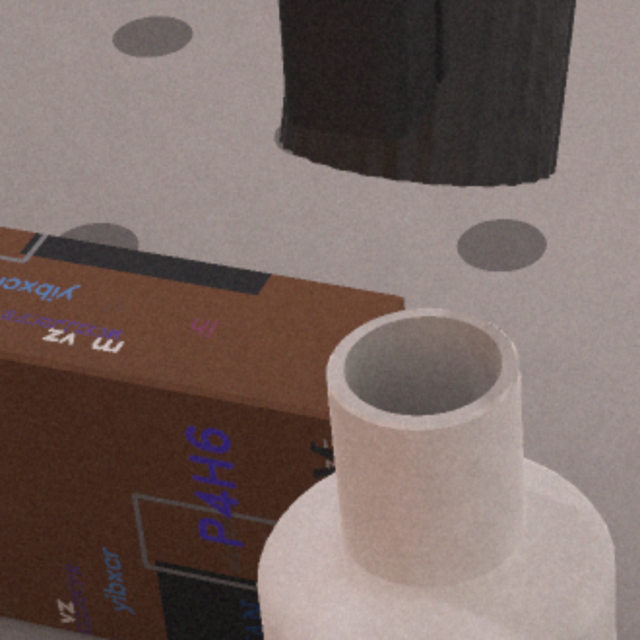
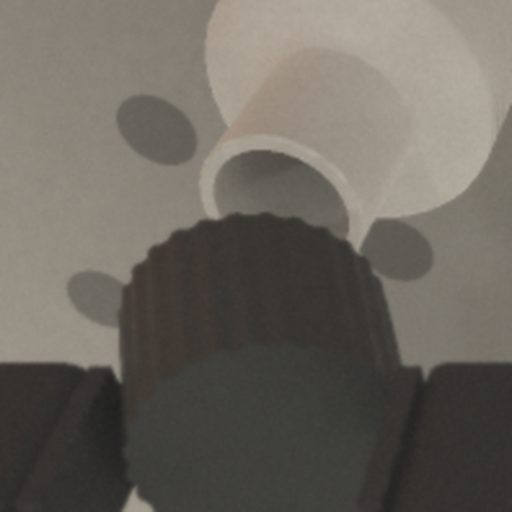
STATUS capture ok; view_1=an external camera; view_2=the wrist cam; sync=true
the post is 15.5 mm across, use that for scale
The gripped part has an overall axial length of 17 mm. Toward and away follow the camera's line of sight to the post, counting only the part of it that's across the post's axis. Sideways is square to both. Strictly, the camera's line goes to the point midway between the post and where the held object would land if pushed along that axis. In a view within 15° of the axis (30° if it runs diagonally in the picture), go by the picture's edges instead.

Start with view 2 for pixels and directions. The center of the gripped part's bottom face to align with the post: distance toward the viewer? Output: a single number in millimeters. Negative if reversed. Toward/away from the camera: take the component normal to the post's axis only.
-3.0
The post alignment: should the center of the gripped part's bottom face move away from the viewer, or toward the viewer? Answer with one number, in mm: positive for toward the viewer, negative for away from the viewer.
-3.0
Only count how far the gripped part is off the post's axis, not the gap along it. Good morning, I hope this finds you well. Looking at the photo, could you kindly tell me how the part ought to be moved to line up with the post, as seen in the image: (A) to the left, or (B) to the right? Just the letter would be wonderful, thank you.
A
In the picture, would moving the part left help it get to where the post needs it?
Yes
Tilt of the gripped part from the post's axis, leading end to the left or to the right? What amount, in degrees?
Left, 20°
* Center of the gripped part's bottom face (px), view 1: [418, 154]
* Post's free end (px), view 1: [423, 364]
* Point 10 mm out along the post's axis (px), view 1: [416, 264]
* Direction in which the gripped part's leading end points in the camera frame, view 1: [-0.13, 0.97, 0.23]
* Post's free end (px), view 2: [281, 209]
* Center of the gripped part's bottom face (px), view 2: [258, 318]
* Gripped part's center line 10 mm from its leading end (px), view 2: [268, 394]
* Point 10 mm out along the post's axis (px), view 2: [244, 271]
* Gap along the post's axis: 17.5 mm
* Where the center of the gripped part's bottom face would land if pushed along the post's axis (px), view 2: [323, 205]
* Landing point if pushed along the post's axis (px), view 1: [430, 332]
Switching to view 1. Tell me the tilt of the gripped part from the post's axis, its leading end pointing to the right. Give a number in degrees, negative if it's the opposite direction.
-10
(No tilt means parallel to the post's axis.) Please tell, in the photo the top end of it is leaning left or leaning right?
right
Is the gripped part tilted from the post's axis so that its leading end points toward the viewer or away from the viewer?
Toward
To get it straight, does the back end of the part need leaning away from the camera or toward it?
Toward the camera
